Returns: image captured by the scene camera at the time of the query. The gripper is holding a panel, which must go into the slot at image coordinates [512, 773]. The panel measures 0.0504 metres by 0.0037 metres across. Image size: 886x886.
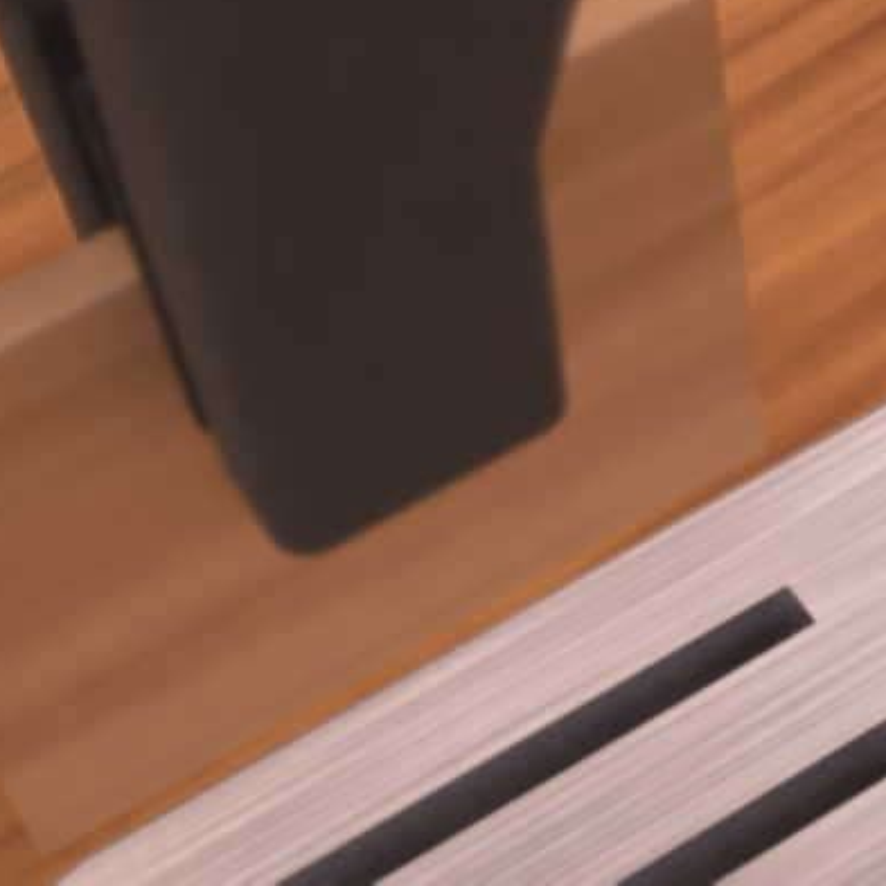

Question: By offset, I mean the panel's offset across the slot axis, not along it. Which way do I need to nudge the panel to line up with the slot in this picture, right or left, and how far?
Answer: Right, 4 mm
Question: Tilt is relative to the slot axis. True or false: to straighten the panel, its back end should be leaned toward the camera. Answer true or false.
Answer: true
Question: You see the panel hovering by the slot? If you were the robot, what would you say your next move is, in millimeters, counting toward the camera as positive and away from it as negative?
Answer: -6 mm
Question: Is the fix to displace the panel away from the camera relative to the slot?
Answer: Yes
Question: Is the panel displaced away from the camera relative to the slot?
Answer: No
